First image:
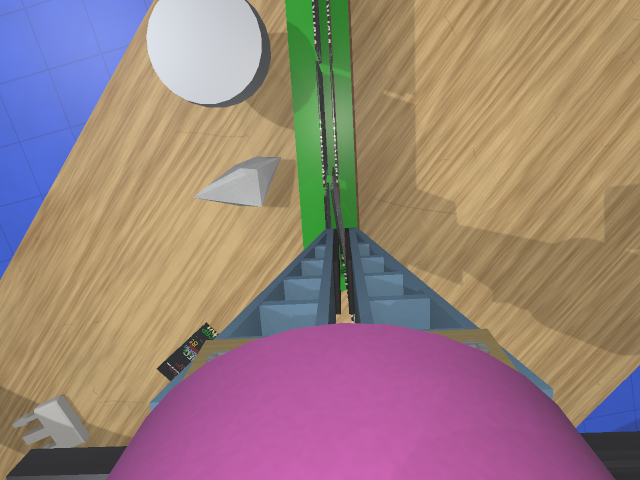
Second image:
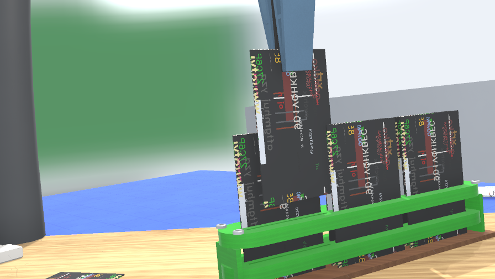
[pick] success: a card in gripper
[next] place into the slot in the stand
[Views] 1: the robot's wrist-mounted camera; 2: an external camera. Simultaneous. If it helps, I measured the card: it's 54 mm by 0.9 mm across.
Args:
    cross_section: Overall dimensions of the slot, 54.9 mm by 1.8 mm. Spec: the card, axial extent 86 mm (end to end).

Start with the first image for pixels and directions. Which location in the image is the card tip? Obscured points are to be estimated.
[341, 215]
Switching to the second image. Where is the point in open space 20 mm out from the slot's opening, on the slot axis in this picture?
[285, 186]
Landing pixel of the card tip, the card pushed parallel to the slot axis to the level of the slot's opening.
[303, 218]
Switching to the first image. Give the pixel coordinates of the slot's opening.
[340, 228]
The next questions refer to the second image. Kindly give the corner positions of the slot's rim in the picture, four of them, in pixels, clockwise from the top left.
[245, 229], [325, 212], [327, 213], [247, 230]
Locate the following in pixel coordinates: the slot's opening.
[288, 221]
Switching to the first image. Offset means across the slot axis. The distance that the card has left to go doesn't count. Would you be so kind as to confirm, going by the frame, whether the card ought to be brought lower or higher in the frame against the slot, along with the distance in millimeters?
Lower, 10 mm
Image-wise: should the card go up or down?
Down
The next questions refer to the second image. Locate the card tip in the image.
[302, 199]
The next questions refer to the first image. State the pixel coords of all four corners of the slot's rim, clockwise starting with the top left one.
[336, 182], [339, 182], [344, 272], [340, 272]
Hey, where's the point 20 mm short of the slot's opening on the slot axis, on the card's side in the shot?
[340, 237]
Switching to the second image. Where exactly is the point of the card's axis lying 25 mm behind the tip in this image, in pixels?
[298, 156]
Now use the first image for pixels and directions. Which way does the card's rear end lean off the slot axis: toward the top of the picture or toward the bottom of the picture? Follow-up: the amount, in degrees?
0 deg
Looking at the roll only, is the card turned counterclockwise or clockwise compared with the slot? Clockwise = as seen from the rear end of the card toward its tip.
Counterclockwise
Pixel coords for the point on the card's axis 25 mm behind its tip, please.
[341, 225]
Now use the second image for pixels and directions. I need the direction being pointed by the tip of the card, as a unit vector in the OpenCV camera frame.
[0.09, 0.99, 0.05]
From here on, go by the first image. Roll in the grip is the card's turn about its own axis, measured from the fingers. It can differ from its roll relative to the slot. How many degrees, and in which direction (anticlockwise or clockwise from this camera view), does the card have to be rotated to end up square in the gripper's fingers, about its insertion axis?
6°, clockwise
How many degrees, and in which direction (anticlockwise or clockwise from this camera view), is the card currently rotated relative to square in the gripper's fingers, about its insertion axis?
6°, anticlockwise
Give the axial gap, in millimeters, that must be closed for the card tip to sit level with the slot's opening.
11 mm
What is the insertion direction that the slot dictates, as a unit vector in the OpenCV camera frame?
[0.04, -0.25, 0.97]
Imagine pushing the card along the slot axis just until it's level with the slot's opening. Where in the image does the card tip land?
[340, 211]
